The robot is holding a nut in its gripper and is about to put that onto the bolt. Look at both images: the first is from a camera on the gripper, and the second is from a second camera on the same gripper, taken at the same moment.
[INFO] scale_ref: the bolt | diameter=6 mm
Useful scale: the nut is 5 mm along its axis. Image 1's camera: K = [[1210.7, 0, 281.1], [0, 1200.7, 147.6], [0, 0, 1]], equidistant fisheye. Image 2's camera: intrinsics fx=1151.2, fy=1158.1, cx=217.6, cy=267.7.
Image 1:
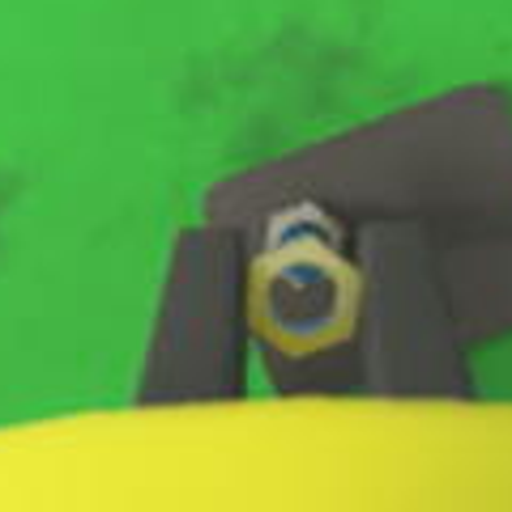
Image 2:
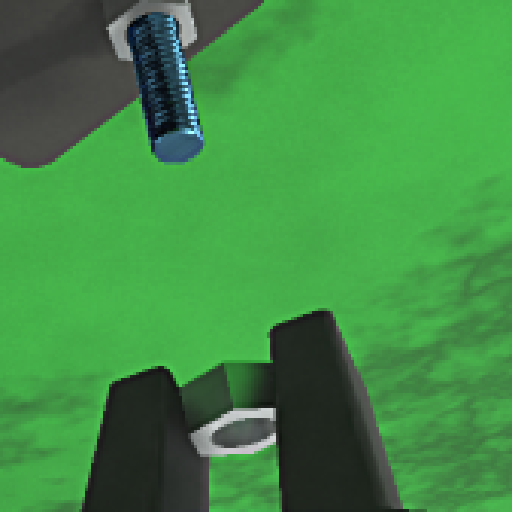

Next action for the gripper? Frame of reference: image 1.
It's lined up and straight, so slide it straight on.
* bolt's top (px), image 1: [304, 258]
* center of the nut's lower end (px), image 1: [303, 290]
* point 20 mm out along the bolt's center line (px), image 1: [304, 279]
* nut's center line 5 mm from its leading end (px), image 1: [303, 298]
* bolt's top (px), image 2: [178, 148]
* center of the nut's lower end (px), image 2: [233, 384]
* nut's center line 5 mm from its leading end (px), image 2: [243, 431]
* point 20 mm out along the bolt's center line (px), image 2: [213, 305]
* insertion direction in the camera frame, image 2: [-0.19, -0.83, 0.52]
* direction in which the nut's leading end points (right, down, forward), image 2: [-0.19, -0.83, 0.52]
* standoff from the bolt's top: 28.8 mm
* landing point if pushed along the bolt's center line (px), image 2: [180, 147]
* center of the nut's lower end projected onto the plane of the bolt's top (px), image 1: [302, 258]
